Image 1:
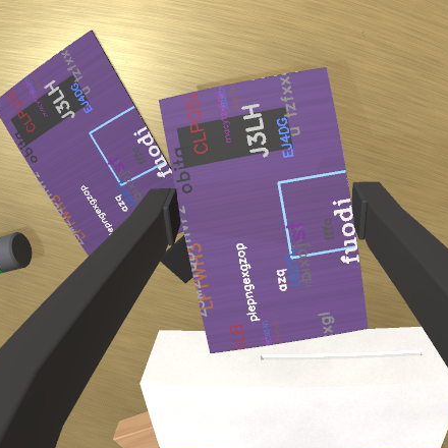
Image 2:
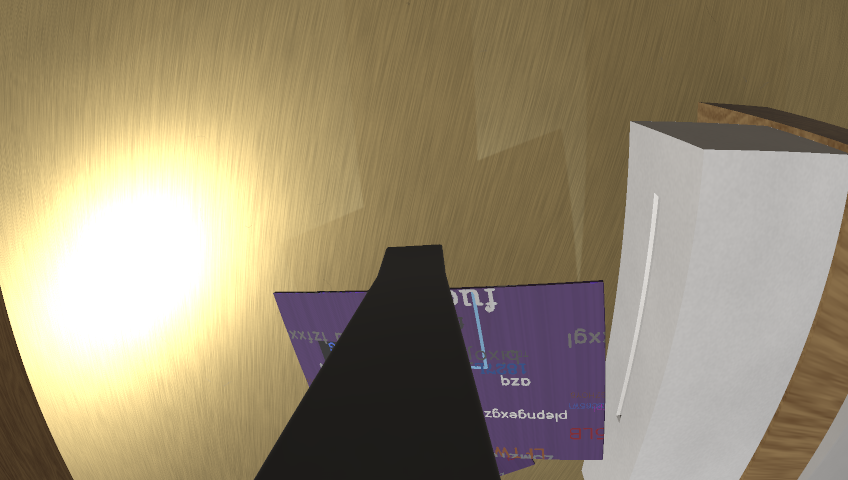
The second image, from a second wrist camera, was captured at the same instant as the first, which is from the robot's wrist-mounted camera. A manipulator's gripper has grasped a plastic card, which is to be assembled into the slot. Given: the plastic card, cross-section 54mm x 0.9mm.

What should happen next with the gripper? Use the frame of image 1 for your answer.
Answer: Tilt the plastic card's tail end 10 deg to the right and 17 deg nearer to the camera, pivoting on its tip. Twist it 3 deg clockwise, as seen from its tail end. Shift the plastic card 19 mm to the right and 2 mm nearer to the camera. Then slide it straight in.
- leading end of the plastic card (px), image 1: [288, 342]
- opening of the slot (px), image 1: [343, 356]
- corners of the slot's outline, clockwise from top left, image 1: [265, 355], [418, 351], [419, 353], [265, 358]
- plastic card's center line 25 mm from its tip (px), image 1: [276, 270]
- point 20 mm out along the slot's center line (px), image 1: [348, 308]
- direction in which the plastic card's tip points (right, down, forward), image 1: [0.18, 0.97, 0.15]
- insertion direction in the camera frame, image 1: [0.07, 0.88, 0.47]
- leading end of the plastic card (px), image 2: [605, 383]
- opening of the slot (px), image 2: [639, 324]
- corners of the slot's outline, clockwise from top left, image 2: [655, 201], [658, 204], [619, 416], [618, 412]
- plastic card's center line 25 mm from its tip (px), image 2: [503, 384]
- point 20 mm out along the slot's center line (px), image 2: [547, 334]
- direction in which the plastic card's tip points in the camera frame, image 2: [0.92, -0.07, -0.39]
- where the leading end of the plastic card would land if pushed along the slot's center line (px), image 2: [620, 381]
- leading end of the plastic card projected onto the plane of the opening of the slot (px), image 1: [288, 350]
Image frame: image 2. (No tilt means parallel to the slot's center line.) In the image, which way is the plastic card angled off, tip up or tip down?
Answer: Tip down
